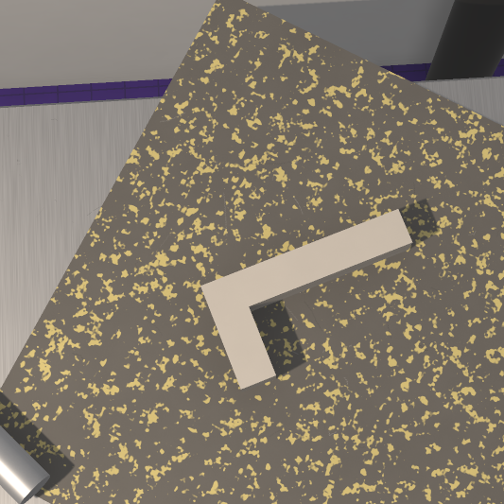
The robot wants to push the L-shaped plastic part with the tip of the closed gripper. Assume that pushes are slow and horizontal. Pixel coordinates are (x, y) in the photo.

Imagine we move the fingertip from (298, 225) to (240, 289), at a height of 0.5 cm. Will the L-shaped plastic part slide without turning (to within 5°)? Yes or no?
No
